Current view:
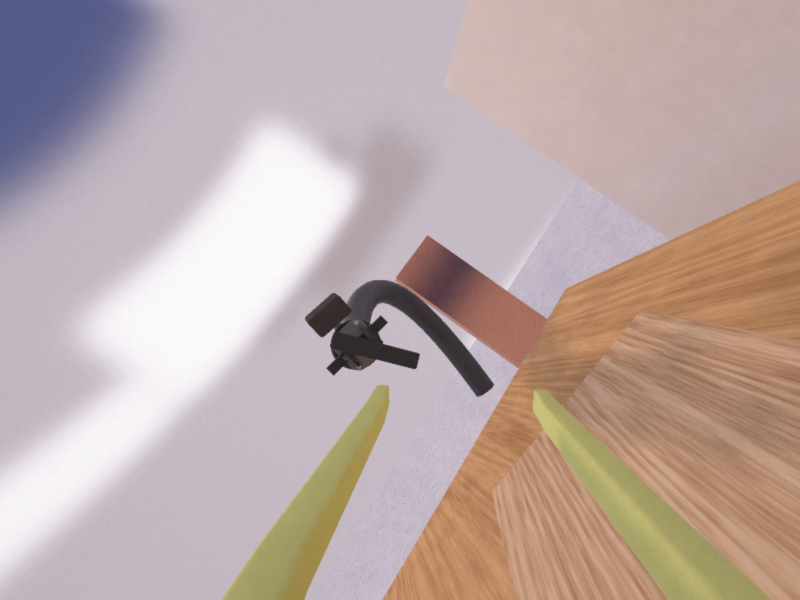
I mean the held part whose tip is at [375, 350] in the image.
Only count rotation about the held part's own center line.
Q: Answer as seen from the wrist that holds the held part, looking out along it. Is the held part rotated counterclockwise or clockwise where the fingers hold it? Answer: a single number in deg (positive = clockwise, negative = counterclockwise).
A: +31

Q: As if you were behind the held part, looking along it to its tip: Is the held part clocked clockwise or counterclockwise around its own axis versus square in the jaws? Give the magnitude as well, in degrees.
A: Clockwise, 31 degrees
